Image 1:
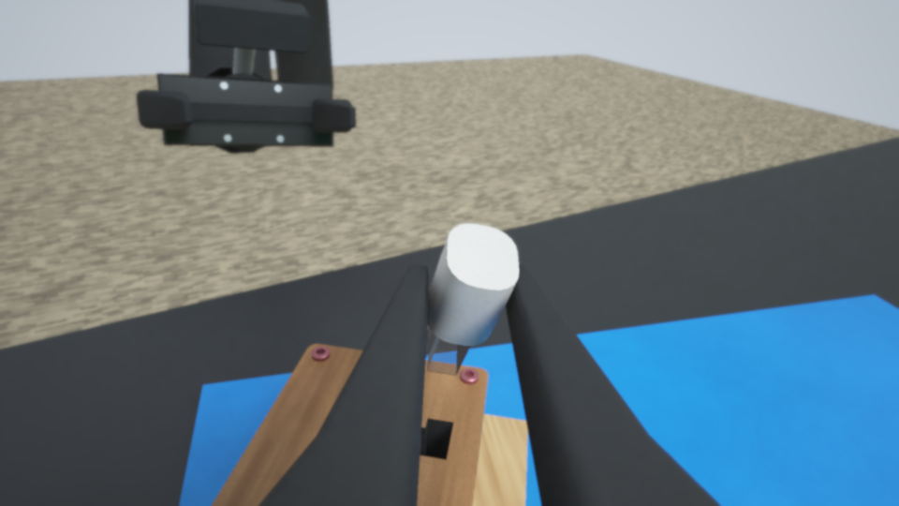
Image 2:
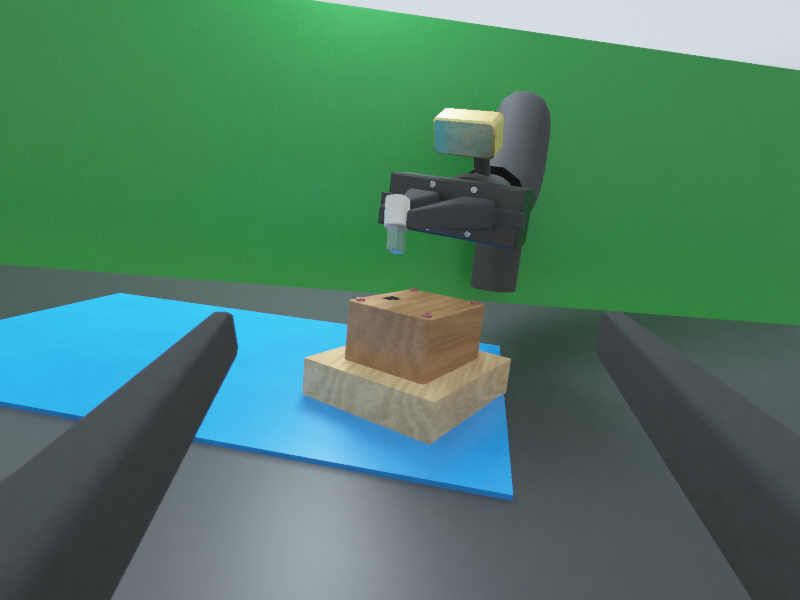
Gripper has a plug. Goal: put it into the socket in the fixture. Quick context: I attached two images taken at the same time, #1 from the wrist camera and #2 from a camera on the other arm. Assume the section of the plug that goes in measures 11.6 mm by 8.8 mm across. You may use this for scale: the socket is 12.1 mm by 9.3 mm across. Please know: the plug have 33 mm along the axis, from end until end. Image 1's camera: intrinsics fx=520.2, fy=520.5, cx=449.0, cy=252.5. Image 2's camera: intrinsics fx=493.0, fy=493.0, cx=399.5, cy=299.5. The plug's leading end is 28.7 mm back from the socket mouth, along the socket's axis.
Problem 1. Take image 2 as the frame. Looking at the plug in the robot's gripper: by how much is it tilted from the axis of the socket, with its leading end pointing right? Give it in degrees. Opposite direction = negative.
2
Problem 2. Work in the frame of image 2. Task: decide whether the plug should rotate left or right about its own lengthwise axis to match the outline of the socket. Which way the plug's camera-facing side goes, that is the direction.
left
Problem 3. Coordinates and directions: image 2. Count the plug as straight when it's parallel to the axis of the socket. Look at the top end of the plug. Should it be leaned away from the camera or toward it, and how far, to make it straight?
Toward the camera, 20 degrees
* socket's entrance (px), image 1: [436, 438]
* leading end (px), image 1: [442, 351]
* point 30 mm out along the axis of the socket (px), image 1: [442, 346]
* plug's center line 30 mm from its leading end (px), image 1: [478, 266]
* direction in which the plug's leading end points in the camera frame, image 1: [-0.23, 0.66, 0.71]
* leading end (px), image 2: [395, 251]
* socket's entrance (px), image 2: [391, 298]
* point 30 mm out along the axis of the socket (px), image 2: [395, 249]
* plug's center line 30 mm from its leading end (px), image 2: [397, 204]
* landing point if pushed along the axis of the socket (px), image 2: [390, 298]
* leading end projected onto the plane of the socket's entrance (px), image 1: [437, 438]
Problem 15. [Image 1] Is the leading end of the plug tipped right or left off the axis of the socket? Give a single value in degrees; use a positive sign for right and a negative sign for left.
-11
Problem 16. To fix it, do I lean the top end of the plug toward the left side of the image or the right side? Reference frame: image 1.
Left side
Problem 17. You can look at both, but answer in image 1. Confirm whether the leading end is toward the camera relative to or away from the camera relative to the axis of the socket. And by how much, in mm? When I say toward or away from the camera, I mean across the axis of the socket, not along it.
toward, 0.1 mm
